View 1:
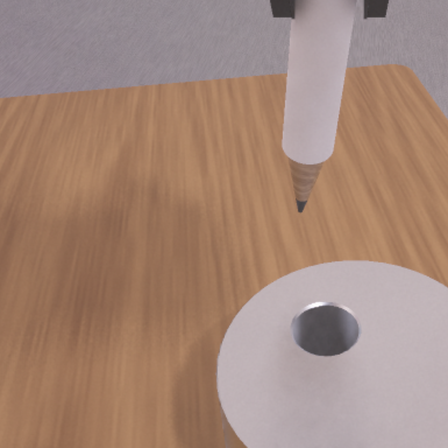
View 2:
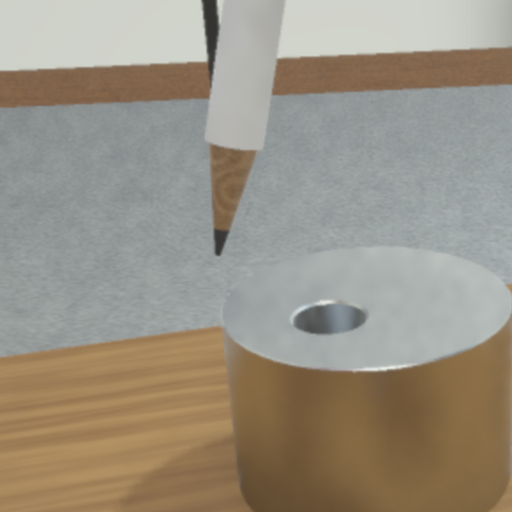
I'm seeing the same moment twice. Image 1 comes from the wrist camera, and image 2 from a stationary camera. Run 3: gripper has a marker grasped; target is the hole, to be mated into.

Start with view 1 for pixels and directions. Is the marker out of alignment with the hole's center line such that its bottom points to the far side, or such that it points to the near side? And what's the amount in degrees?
far side, 13 deg

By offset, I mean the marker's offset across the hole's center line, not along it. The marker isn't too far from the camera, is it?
Yes, it is.

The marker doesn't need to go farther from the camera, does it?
No, it doesn't.

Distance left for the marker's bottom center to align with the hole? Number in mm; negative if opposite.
-6

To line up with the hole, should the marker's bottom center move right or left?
right

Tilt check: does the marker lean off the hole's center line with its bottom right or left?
left

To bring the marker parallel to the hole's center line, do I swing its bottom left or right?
right
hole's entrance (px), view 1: (325, 327)
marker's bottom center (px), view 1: (300, 211)
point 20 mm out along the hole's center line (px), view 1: (325, 269)
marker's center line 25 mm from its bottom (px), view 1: (307, 145)
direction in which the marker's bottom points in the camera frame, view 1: [-0.11, 0.69, 0.72]
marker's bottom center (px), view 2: (217, 255)
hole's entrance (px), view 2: (329, 316)
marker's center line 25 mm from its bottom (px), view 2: (233, 143)
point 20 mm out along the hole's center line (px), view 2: (324, 236)
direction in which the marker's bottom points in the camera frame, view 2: [-0.17, 0.95, 0.27]
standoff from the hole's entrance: 20 mm
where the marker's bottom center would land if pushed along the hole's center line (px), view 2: (226, 335)
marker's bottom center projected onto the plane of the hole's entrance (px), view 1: (302, 265)

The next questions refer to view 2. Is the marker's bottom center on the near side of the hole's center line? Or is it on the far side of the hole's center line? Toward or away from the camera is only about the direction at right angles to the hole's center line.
near side

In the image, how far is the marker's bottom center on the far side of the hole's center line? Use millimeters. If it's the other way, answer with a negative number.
-5

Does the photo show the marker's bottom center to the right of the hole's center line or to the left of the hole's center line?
left
